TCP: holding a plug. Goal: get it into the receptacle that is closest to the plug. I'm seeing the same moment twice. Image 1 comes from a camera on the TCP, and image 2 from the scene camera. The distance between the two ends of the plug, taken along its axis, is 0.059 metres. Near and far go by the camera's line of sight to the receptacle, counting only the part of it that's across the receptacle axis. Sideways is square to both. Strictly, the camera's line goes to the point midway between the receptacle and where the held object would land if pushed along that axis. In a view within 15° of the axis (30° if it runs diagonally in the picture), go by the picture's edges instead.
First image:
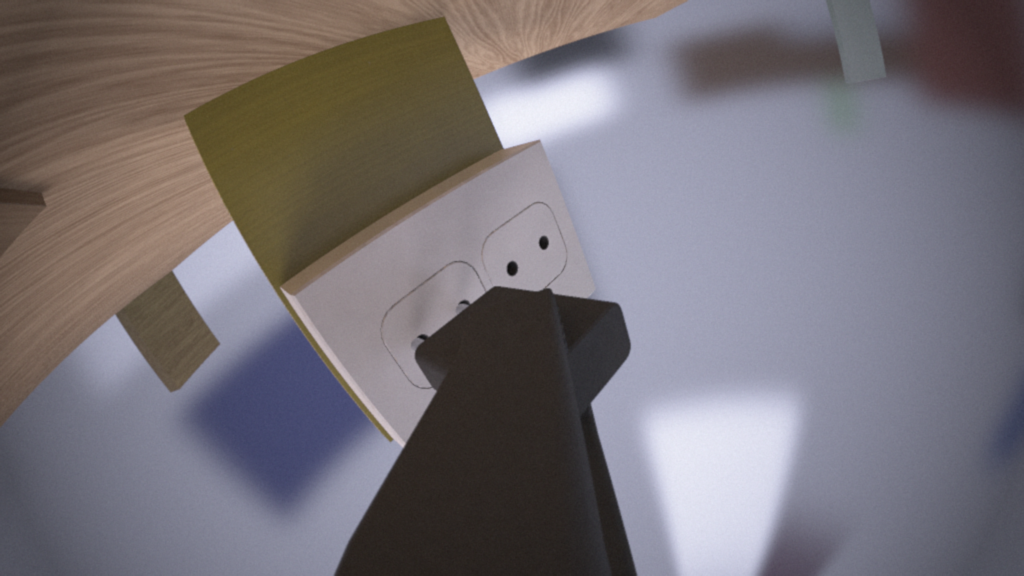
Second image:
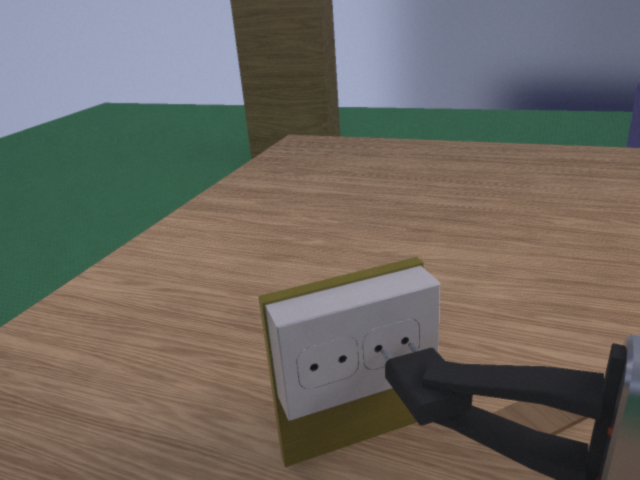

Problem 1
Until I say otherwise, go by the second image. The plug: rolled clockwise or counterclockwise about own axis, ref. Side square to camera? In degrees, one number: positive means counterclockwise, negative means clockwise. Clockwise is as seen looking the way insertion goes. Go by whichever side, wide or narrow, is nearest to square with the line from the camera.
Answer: -32
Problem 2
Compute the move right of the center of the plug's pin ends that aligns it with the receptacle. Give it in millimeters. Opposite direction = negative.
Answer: -1.4
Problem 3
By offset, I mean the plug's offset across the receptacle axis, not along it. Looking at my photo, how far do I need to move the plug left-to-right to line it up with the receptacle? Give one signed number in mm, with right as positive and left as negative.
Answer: -1.4 mm
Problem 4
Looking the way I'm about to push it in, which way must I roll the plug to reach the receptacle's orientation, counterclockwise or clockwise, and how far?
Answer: Counterclockwise, 2°.
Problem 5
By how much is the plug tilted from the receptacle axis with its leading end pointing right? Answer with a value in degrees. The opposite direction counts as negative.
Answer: 0
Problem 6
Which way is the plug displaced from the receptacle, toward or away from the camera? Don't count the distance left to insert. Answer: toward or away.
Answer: away
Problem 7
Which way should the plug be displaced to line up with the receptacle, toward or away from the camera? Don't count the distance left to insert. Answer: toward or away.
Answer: toward
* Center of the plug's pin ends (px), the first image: (438, 326)
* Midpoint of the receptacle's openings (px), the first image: (443, 325)
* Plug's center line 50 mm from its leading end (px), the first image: (553, 364)
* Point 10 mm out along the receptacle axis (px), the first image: (460, 330)
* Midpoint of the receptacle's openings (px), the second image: (391, 344)
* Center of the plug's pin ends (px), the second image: (397, 347)
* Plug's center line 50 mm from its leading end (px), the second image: (437, 397)
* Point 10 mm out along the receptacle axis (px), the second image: (398, 353)
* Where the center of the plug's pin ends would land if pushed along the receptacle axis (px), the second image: (395, 345)
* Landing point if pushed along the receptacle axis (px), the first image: (435, 325)
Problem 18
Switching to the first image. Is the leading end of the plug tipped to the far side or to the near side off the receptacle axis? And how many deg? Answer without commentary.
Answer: 0°
